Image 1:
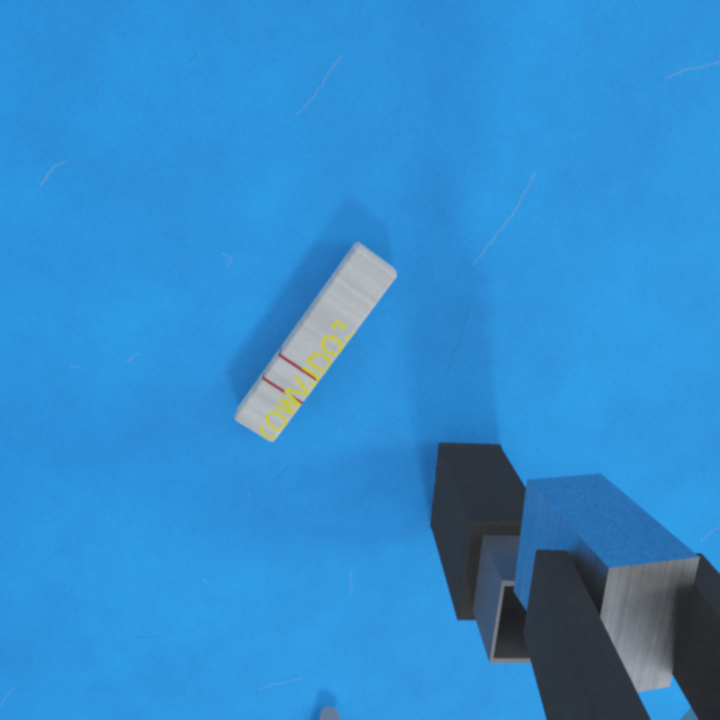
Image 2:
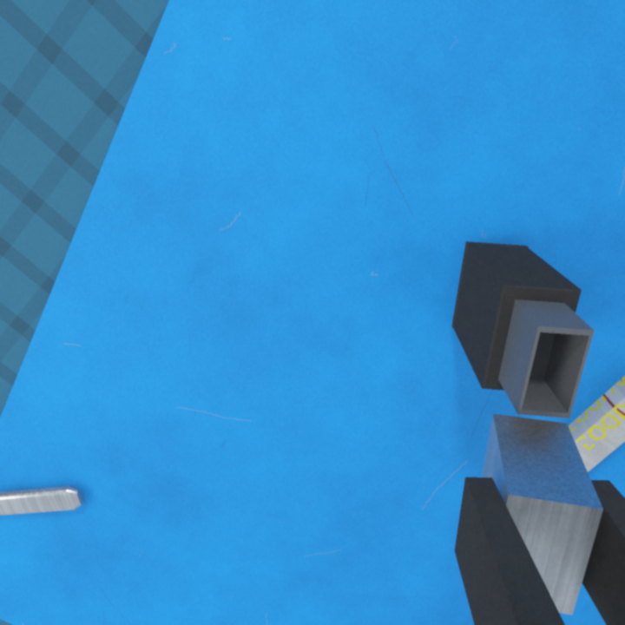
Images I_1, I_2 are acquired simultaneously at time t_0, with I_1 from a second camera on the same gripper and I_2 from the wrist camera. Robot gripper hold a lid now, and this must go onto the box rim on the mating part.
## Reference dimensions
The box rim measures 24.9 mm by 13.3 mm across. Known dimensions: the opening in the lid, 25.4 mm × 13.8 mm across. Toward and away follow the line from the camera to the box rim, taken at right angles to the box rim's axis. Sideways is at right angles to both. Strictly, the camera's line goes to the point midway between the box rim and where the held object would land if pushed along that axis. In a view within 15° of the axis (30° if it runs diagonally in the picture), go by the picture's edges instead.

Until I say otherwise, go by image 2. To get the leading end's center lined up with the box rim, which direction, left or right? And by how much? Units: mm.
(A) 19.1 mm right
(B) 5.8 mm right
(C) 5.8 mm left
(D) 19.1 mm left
A
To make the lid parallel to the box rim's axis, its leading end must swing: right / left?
left
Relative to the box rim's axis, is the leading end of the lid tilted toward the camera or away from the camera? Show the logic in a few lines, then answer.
If it were straight, the lid would be seen about 41° from end-on
It's seen about 37° from end-on
Its rear end leans 41 - 37 = 4° toward the camera, so its leading end points away from the camera
Final answer: away
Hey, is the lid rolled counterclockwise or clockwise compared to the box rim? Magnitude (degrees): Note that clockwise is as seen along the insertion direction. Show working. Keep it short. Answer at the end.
Across its leading end, its midline runs from [484, 459] to [555, 470]
Matched to the box rim, that would run from [484, 458] to [555, 471]
So it's rolled about 2° counterclockwise
Final answer: counterclockwise, 2°
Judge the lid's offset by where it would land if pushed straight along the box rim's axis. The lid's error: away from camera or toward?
Away from the camera.
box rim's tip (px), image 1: [521, 623]
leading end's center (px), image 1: [555, 532]
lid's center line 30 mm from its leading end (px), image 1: [637, 626]
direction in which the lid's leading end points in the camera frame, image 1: [-0.20, -0.31, 0.93]
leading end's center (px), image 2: [519, 464]
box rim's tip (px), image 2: [554, 373]
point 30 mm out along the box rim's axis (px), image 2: [610, 447]
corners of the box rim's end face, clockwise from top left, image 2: [538, 326], [594, 330], [569, 418], [517, 414]
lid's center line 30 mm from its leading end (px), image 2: [540, 552]
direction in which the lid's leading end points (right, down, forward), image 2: [0.21, -0.36, 0.91]
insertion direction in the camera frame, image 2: [0.06, -0.37, 0.93]
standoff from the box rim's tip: 1.5 mm
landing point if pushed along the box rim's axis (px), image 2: [517, 461]
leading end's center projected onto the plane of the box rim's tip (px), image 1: [553, 528]
